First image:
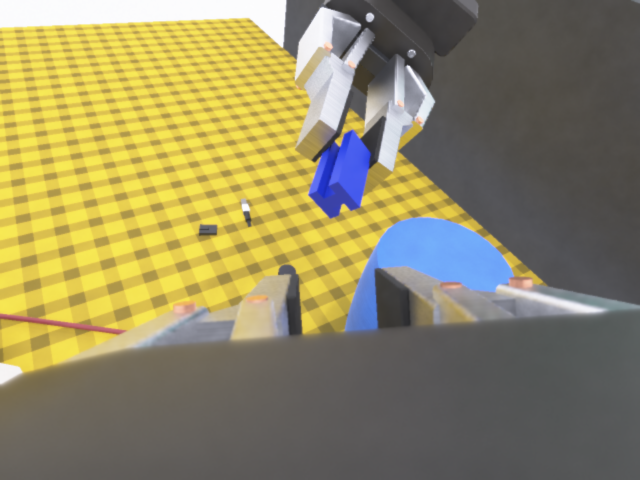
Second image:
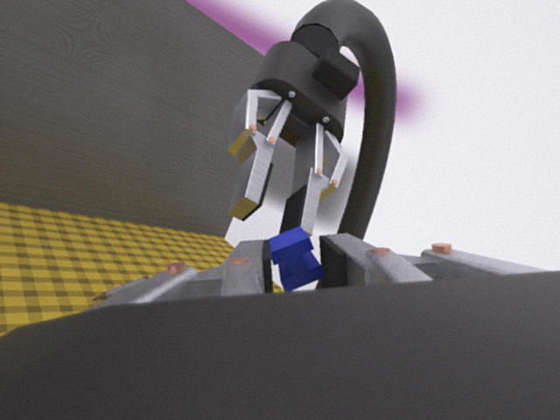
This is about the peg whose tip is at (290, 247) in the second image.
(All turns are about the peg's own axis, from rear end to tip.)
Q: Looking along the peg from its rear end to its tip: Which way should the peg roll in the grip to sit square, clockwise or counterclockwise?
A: Clockwise
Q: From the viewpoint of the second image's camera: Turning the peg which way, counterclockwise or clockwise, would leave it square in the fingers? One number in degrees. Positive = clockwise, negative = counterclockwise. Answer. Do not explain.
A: 18
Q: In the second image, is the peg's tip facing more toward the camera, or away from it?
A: Away
